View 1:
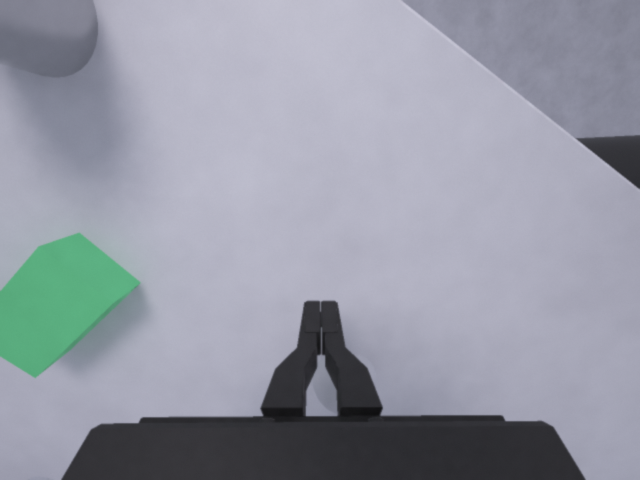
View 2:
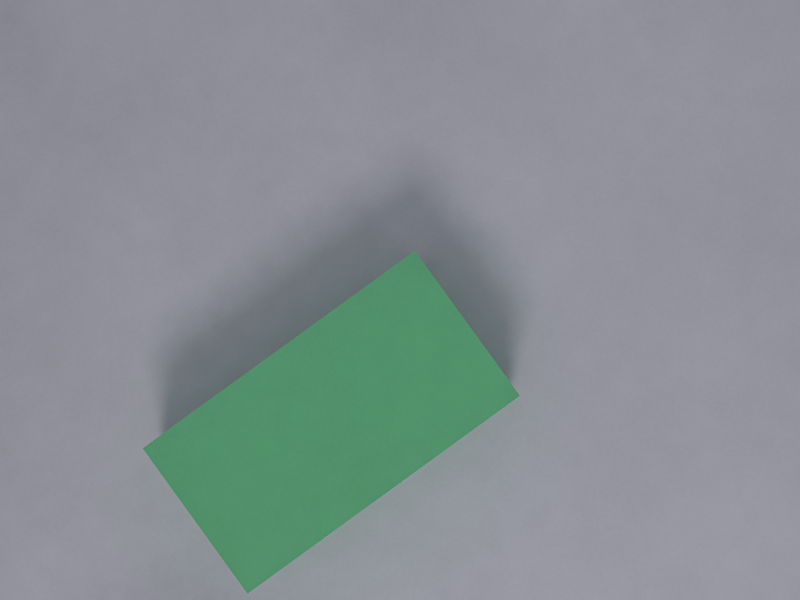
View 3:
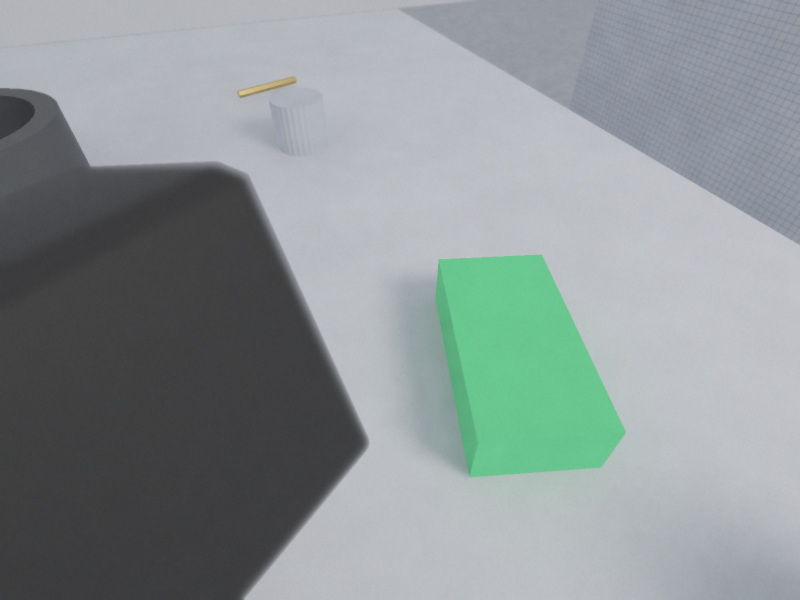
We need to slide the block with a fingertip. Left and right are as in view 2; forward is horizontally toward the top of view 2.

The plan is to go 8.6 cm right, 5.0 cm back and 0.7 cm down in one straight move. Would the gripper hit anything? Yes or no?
No
